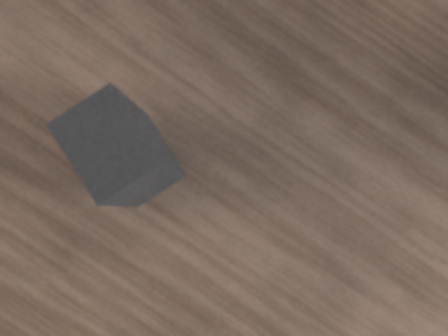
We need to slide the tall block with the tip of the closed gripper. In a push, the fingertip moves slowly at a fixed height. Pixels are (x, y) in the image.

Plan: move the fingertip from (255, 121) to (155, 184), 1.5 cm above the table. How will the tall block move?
It slides, and turns clockwise by about 40° (seen from above).

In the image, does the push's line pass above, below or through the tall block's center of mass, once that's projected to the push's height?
Below it

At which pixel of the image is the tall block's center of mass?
(126, 153)
